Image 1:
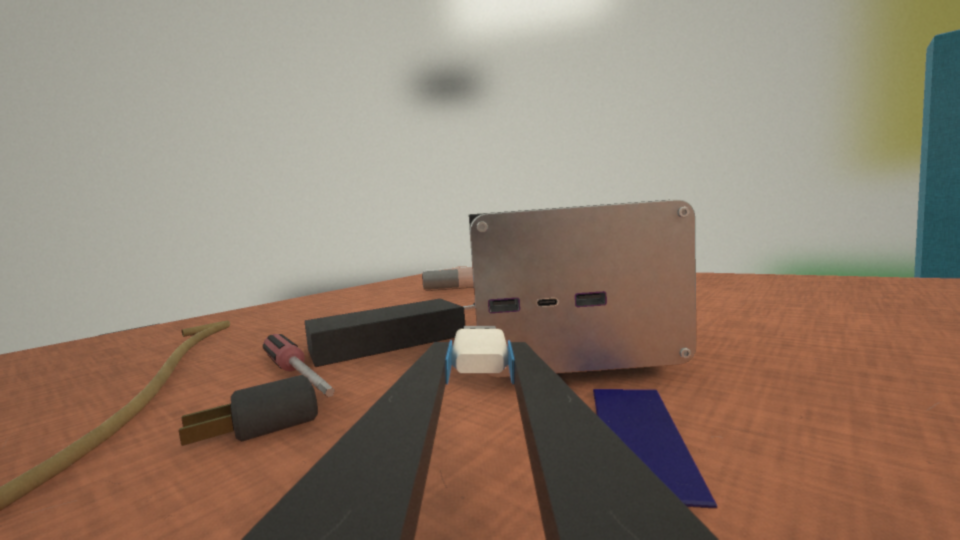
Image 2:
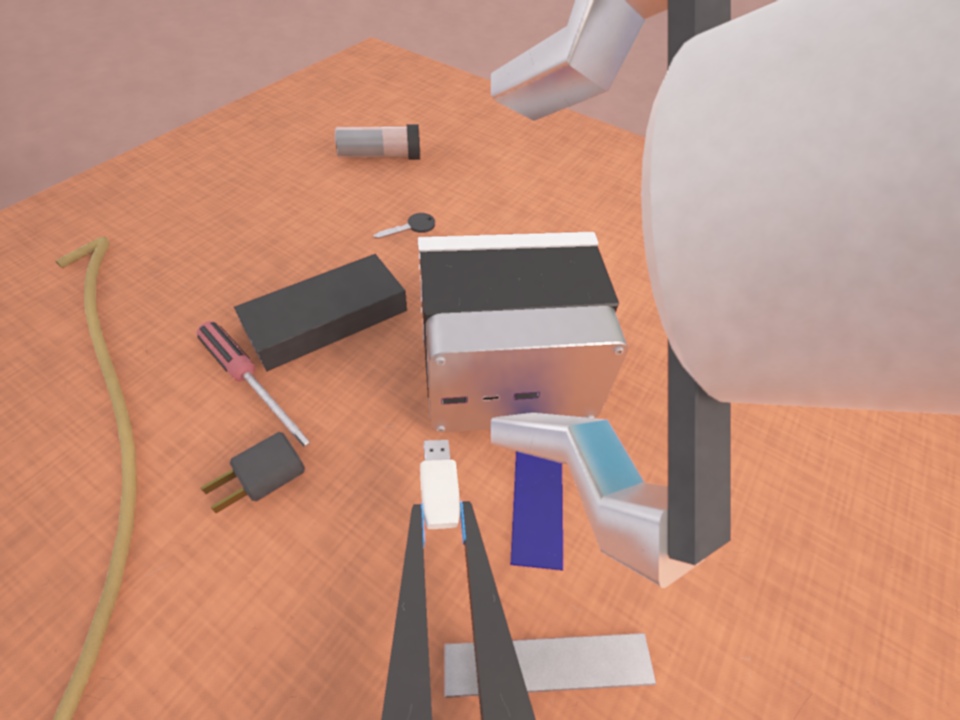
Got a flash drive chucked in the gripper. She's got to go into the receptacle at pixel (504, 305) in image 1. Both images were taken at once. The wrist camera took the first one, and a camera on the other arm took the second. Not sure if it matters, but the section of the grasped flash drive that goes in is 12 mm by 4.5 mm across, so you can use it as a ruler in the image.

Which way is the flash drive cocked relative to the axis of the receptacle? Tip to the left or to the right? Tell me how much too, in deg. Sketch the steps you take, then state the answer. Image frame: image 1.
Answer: Tip at (479, 331)
30 mm back along its center line: (479, 351)
If it were straight, that would be at (479, 357)
The difference has a component of 0.1 px to the right
At about 3.2 px/mm, that's 0.1 / 3.2 = 0.0 mm
Its back end leans asin(0.0 / 30) = 0° that way
=> 0°
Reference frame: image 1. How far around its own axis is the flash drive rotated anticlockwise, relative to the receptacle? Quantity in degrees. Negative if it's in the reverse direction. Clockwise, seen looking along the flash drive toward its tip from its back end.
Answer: -4
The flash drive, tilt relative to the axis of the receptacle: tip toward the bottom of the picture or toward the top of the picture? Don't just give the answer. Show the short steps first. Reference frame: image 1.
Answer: Tip at (479, 331)
30 mm back along its center line: (479, 351)
If it were straight, that would be at (479, 357)
The difference has a component of 5.4 px toward the top of the picture
At about 3.1 px/mm, that's 5.4 / 3.1 = 1.7 mm
Its back end leans asin(1.7 / 30) = 3° that way, so its tip points toward the bottom of the picture
=> down
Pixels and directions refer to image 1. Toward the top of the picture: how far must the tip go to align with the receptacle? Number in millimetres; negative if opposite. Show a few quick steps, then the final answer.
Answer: Tip at (479, 331), receptacle at (504, 305)
Gap along the axis ≈ 20.4 mm
Pushed straight in, it lands at (479, 318)
Its miss has a component of 13.4 px toward the bottom of the picture
Scale that way ≈ 2.27 px/mm
Offset = 13.4 / 2.27 = 5.9 mm
=> 5.9
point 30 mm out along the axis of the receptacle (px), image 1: (508, 322)
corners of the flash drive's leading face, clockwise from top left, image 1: (464, 325), (495, 325), (495, 337), (464, 337)
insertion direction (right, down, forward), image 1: [0.00, -0.12, 0.99]
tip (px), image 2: (435, 442)
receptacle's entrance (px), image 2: (454, 400)
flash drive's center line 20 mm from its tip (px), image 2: (438, 479)
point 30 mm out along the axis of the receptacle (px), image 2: (460, 453)
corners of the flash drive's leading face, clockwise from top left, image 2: (423, 440), (448, 439), (447, 444), (423, 445)
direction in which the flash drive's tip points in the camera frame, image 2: [-0.12, -0.75, 0.65]
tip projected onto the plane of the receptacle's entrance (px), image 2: (433, 407)
